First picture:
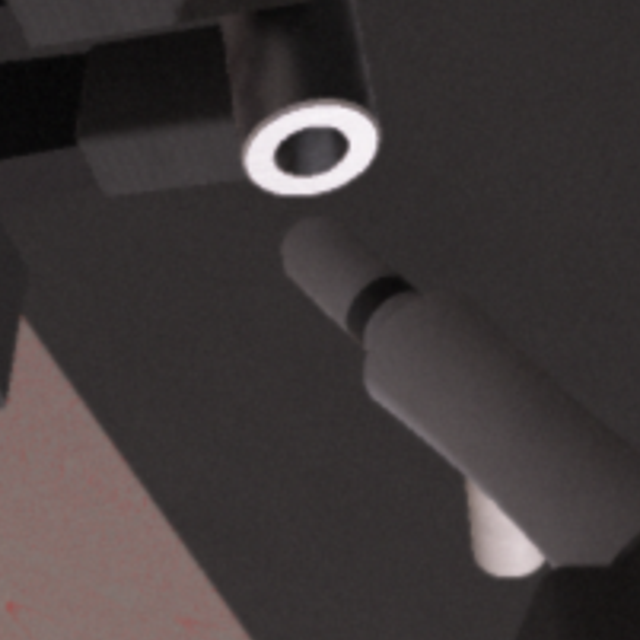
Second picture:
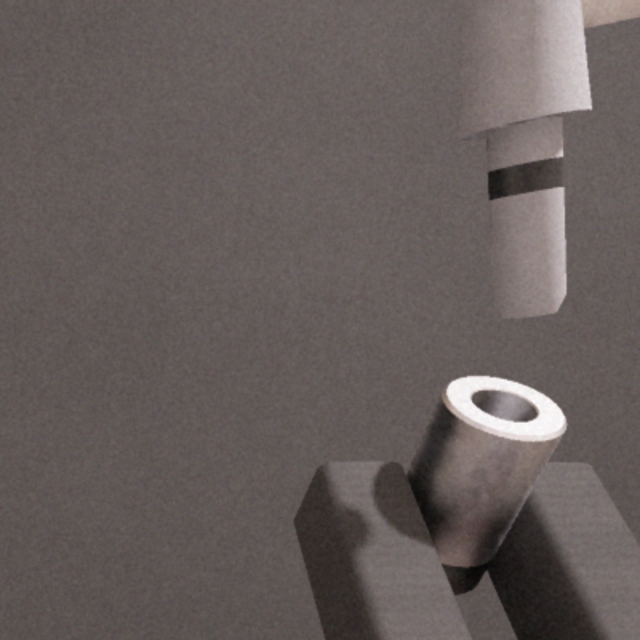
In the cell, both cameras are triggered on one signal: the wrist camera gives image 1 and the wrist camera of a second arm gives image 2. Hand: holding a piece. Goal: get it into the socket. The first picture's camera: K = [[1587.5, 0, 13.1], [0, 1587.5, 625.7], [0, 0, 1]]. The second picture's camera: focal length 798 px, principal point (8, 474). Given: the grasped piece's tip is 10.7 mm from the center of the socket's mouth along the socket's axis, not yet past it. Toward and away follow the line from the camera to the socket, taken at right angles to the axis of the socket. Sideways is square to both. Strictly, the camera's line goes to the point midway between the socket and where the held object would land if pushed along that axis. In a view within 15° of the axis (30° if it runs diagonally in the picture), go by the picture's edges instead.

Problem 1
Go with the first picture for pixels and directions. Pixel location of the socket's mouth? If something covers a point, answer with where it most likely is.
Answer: (311, 152)
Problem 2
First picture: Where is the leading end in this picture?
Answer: (304, 240)
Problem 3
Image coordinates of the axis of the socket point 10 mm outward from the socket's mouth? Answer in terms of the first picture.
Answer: (328, 248)
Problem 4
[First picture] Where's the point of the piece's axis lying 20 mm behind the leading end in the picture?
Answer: (449, 373)
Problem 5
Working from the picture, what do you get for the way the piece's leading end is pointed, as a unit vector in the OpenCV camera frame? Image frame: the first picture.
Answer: [-0.40, -0.64, 0.66]
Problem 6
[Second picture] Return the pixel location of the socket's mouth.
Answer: (504, 404)
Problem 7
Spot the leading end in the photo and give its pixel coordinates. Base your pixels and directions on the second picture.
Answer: (529, 314)
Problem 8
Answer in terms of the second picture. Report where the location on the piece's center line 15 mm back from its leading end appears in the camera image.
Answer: (524, 144)
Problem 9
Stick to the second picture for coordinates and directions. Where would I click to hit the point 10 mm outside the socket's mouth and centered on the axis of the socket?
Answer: (548, 315)
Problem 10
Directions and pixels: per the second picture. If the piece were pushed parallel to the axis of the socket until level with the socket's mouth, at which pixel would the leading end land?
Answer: (483, 411)
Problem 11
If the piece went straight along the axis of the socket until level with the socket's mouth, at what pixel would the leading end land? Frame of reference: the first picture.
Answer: (287, 136)
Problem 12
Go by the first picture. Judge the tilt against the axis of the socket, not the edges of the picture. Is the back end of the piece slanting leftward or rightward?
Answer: It slants rightward.
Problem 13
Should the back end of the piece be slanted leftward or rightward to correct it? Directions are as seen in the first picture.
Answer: It should be slanted leftward.
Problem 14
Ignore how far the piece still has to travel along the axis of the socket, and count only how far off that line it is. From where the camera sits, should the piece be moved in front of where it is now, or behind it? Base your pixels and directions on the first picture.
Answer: behind
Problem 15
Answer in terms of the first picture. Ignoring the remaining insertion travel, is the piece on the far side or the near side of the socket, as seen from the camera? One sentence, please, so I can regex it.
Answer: It is on the near side.
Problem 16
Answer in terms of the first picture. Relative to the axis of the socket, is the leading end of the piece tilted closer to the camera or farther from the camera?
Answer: farther
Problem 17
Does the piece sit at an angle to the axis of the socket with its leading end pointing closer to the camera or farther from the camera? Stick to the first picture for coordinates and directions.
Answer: farther
